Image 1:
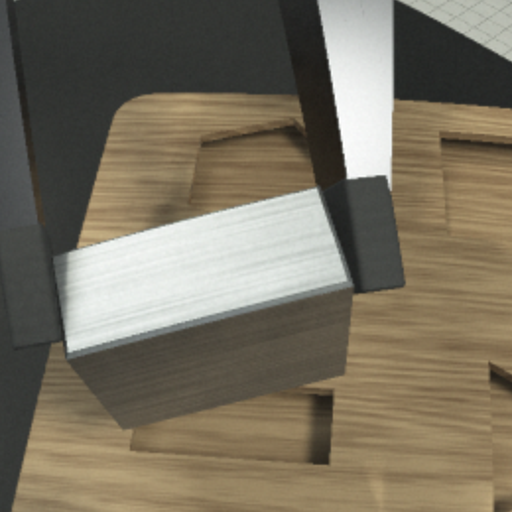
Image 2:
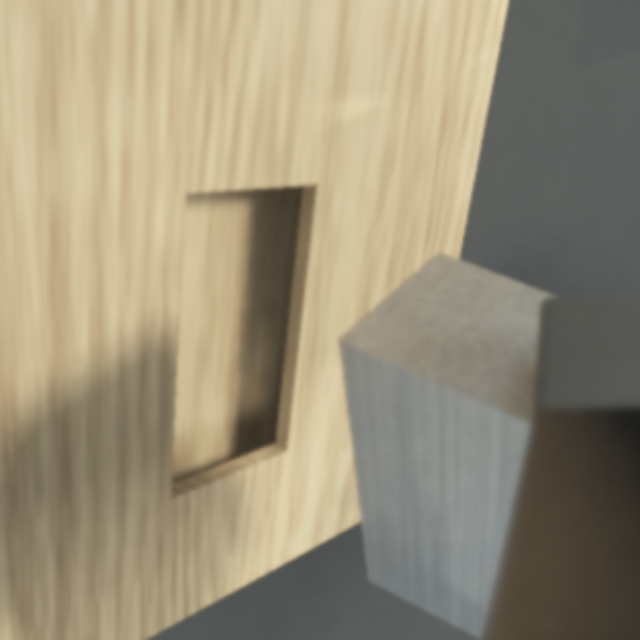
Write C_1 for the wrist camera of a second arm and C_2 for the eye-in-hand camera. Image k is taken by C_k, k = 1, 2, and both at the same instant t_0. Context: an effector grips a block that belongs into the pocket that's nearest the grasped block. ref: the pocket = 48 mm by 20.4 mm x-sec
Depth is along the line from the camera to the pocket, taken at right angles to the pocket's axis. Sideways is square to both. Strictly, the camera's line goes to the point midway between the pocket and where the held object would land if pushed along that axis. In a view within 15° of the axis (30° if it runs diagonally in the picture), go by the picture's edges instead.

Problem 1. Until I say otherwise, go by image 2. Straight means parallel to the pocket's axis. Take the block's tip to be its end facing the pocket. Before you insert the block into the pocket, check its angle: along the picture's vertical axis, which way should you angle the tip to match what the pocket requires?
Up
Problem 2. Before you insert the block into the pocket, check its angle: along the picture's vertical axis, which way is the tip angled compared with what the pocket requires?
Down
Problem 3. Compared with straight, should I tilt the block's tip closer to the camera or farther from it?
Farther from the camera.
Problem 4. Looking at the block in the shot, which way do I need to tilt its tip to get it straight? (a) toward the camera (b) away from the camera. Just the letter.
b
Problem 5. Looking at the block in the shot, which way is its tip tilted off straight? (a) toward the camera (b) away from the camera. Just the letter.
a
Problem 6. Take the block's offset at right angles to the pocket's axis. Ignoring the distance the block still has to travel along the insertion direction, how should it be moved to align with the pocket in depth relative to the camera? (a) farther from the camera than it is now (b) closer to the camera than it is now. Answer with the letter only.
b
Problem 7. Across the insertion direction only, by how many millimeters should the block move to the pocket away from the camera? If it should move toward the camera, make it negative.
-1.0 mm
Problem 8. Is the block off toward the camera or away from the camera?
away from the camera
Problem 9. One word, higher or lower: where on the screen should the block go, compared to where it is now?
lower
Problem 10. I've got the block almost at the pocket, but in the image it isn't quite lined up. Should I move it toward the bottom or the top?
bottom
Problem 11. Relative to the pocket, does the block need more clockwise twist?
Yes.
